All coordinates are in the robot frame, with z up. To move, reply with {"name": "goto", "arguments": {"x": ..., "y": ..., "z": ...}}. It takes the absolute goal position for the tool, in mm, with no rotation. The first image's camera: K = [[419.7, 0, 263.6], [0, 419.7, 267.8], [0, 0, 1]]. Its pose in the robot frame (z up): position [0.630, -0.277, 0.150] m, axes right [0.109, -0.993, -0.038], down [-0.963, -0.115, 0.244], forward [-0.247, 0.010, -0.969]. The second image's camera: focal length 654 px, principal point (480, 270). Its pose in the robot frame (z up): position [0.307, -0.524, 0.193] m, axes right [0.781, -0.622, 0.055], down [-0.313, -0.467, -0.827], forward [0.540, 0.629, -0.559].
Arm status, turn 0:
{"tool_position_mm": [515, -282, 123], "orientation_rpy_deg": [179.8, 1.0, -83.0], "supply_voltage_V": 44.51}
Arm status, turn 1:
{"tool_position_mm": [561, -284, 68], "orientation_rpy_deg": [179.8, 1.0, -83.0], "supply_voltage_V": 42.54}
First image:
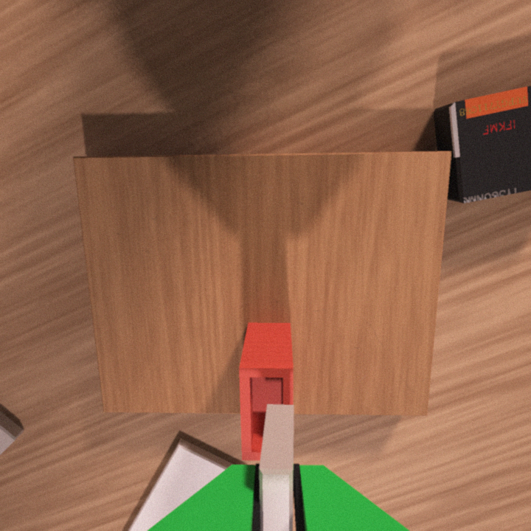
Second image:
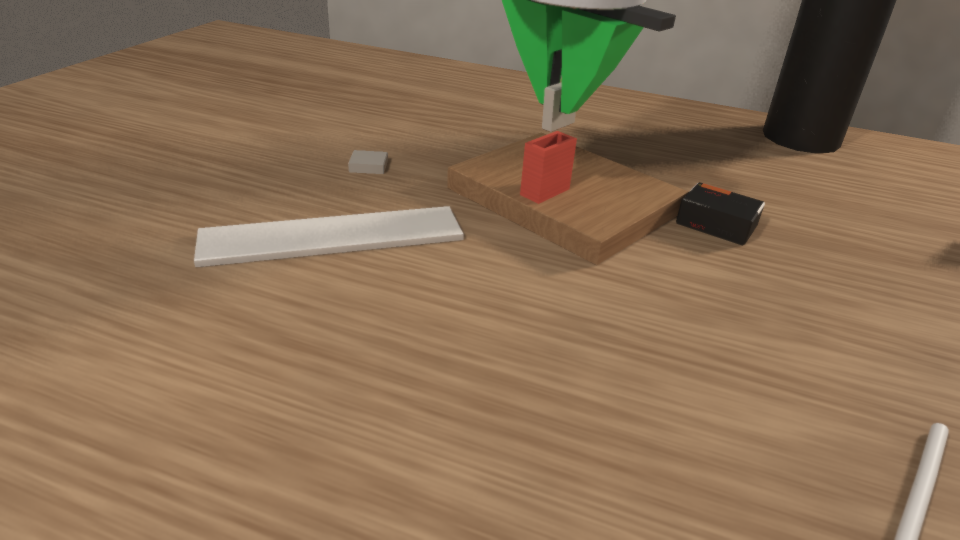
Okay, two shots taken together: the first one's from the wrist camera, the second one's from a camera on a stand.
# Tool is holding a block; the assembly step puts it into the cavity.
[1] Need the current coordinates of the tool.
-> [561, -284, 68]

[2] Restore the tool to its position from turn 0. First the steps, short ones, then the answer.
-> Now at [561, -284, 68]
Move by [-46, 2, 55]
x: 561 - 46 = 515
y: -284 + 2 = -282
z: 68 + 55 = 123
=> {"name": "goto", "arguments": {"x": 515, "y": -282, "z": 123}}

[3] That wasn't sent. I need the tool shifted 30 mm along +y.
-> {"name": "goto", "arguments": {"x": 561, "y": -254, "z": 68}}
